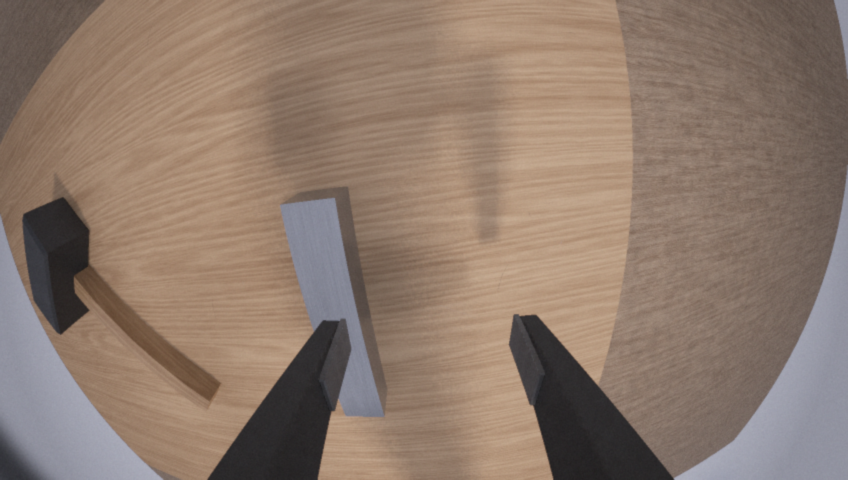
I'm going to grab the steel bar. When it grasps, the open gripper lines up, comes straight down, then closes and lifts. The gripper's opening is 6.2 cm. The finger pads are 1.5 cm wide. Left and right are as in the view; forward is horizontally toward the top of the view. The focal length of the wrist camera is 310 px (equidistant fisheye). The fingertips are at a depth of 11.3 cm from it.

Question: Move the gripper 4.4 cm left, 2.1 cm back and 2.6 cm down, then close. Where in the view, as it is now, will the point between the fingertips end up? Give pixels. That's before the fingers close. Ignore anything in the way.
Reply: (338, 333)

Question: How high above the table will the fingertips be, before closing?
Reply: 2.5 cm

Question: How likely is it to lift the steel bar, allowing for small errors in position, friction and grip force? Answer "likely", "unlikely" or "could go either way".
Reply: could go either way
